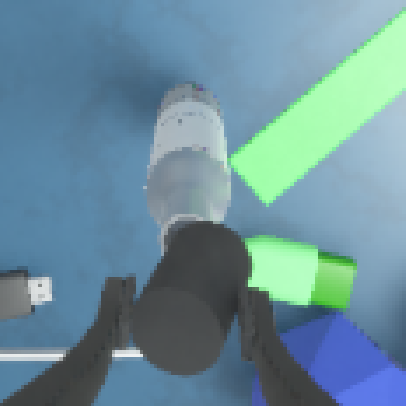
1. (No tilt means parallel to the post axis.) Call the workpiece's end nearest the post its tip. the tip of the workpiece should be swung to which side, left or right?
left
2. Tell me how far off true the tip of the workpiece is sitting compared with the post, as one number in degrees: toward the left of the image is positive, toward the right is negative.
-16°
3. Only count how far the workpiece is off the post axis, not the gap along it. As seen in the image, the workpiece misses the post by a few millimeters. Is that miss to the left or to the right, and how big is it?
To the right, 4.5 mm
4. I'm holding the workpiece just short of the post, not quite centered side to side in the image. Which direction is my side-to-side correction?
Leftward.
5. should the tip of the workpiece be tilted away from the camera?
yes
